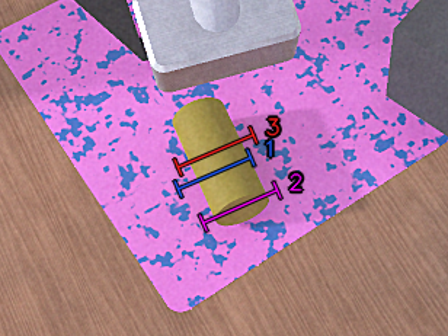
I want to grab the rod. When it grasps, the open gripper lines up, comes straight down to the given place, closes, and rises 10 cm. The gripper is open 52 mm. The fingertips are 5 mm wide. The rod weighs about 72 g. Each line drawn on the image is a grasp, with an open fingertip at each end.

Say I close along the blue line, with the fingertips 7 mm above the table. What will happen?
It's held firmly, and lifts cleanly.
